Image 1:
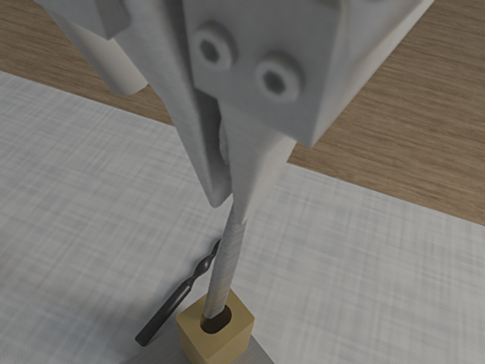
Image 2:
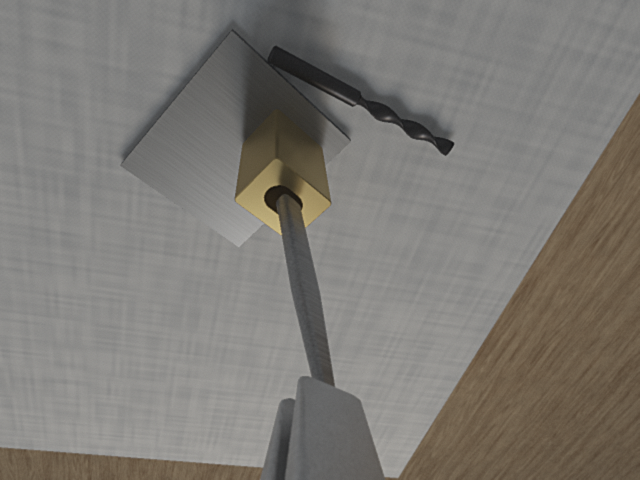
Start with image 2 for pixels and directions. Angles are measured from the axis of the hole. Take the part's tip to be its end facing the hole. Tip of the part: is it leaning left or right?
Left.

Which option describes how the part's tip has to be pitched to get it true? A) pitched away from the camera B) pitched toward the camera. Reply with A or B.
A

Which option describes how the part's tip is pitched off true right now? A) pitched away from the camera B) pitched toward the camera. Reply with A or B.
B

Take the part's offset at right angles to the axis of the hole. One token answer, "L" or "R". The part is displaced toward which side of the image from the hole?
R

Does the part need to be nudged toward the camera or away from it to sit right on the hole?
Away from it

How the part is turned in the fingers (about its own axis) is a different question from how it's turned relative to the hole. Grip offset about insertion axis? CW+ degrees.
+14.1°

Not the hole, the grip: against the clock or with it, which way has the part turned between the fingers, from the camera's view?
with
